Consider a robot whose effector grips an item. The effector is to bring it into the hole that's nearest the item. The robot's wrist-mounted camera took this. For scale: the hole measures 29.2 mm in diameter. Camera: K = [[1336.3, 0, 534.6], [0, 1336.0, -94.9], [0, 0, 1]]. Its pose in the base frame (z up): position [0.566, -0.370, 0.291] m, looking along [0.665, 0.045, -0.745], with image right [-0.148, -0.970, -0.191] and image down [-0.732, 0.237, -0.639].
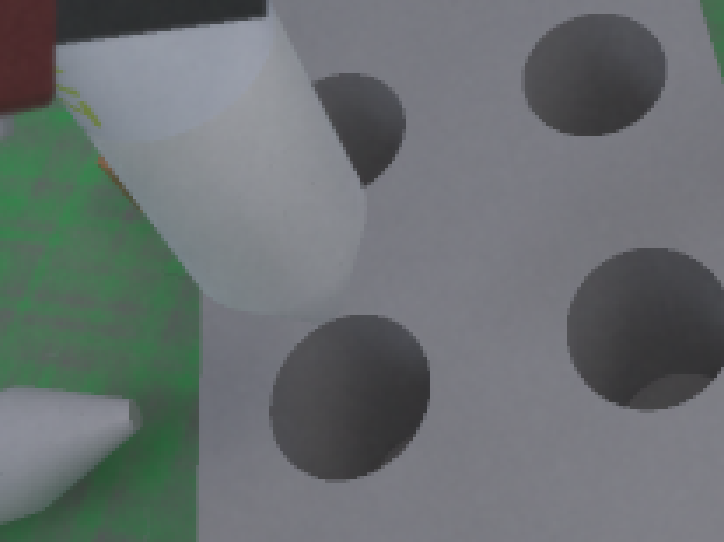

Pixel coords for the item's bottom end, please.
(324, 303)
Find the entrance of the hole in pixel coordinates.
(349, 394)
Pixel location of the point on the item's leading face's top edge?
(326, 284)
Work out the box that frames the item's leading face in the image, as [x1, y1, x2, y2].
[303, 284, 344, 323]
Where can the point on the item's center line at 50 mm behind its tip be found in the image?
(215, 125)
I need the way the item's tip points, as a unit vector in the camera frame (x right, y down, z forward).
[0.18, 0.68, 0.71]
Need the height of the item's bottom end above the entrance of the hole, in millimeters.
30.7 mm
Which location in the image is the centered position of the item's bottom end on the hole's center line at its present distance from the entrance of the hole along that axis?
(292, 322)
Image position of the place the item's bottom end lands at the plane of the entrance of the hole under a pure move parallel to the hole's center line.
(378, 376)
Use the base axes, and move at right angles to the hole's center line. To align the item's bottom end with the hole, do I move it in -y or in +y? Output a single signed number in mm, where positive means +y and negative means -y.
5.3
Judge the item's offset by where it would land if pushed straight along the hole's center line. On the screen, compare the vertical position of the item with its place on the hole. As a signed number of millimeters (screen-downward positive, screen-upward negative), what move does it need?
+2.7 mm
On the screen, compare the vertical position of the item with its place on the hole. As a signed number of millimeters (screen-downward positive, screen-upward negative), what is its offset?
-2.7 mm
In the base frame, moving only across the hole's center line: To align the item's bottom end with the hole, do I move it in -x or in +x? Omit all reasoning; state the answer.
-x
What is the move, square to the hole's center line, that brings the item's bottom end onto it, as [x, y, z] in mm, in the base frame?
[-2.0, 5.3, 0.0]
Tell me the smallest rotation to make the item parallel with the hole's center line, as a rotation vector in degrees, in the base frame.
[-1, -3, 0]
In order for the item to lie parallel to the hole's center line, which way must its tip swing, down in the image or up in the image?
Up
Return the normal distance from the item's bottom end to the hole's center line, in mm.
5.6 mm
